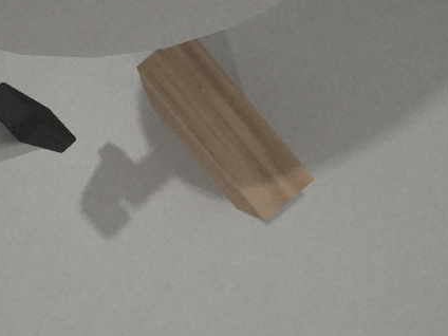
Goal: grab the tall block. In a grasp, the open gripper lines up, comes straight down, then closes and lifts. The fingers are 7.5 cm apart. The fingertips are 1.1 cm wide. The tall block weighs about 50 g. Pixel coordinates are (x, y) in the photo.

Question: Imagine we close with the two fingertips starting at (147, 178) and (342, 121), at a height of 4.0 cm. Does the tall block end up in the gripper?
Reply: Yes.
